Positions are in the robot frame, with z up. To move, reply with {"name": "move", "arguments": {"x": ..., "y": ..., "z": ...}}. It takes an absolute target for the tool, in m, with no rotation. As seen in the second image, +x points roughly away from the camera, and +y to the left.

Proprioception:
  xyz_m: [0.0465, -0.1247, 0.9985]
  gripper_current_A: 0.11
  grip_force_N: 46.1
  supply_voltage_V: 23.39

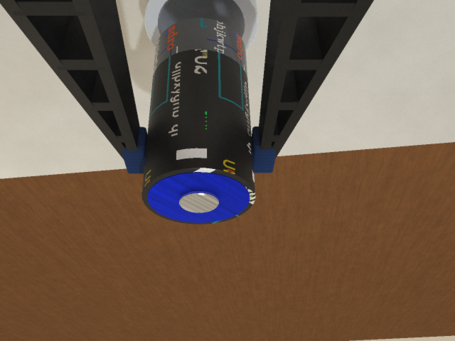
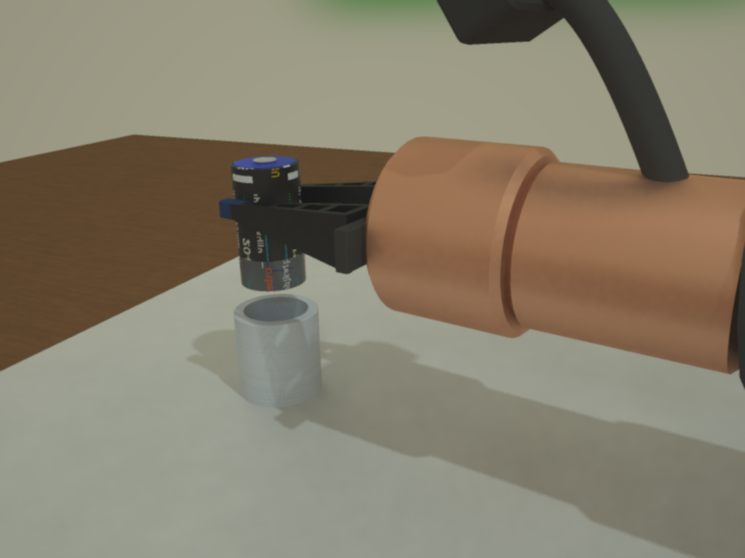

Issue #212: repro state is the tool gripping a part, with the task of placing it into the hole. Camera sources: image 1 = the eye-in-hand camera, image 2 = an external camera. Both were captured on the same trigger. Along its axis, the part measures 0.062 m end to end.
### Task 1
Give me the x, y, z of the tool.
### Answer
[0.0465, -0.1247, 0.9985]
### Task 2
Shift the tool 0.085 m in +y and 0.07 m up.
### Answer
{"name": "move", "arguments": {"x": 0.0465, "y": -0.0397, "z": 1.0685}}
